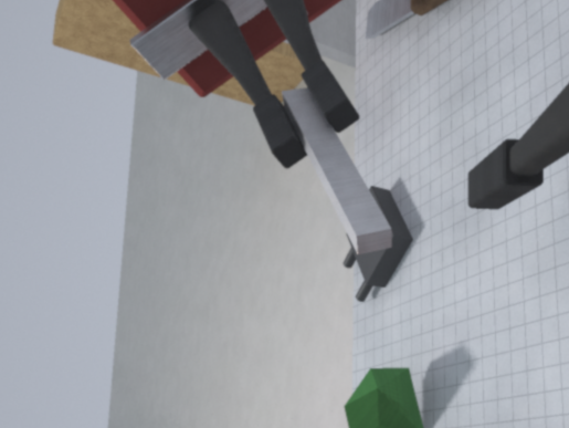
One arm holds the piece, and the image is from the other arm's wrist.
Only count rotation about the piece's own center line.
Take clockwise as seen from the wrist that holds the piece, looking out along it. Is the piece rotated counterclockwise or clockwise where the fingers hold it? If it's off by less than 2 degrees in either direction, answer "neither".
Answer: Counterclockwise
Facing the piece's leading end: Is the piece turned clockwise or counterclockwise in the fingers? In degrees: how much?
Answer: 29 degrees clockwise
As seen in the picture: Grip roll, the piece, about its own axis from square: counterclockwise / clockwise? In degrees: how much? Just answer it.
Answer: 29 degrees clockwise
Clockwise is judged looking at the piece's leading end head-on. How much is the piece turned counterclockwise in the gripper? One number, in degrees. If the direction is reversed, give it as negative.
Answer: -29
